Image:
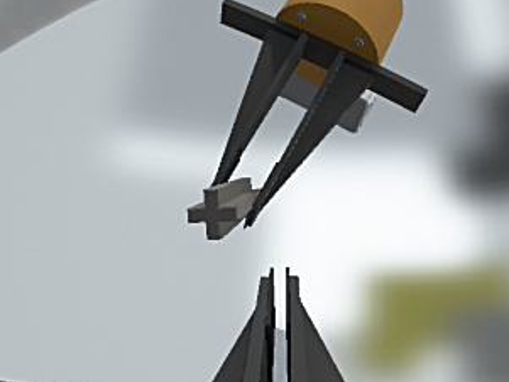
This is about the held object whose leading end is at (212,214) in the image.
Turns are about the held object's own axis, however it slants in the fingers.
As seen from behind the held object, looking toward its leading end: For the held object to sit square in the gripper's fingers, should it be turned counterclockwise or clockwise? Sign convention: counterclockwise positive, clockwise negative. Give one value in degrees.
29
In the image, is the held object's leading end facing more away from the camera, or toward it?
Toward
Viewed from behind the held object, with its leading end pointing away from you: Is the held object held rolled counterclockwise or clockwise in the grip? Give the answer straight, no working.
Clockwise
